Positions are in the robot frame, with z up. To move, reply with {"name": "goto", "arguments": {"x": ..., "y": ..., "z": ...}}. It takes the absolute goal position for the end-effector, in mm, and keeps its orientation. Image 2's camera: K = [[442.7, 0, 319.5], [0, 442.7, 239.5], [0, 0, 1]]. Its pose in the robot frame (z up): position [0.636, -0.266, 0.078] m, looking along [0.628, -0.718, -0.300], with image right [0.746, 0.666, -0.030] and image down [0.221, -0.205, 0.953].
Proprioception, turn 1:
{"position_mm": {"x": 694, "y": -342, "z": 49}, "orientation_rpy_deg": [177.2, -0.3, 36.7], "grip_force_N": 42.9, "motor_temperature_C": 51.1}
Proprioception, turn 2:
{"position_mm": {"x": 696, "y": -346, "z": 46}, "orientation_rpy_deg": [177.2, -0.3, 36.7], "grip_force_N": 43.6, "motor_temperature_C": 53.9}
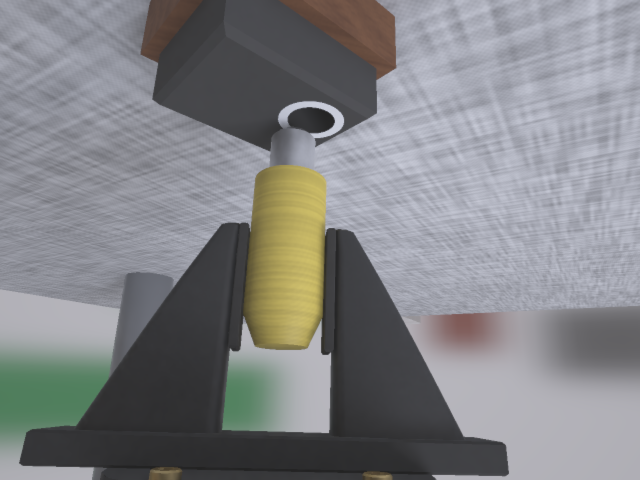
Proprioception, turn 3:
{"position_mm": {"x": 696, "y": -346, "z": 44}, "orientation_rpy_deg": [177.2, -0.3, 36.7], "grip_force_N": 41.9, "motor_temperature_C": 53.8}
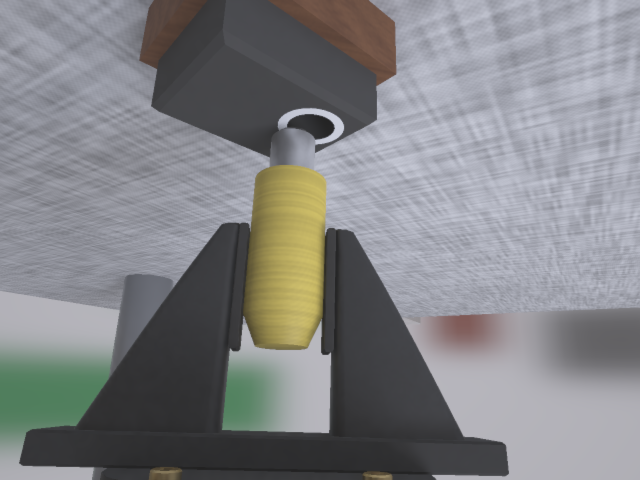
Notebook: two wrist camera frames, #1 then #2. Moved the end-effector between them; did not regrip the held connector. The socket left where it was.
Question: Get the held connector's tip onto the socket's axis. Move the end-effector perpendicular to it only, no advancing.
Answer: {"name": "goto", "arguments": {"x": 697, "y": -340, "z": 44}}
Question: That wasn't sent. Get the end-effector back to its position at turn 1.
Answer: {"name": "goto", "arguments": {"x": 694, "y": -342, "z": 49}}
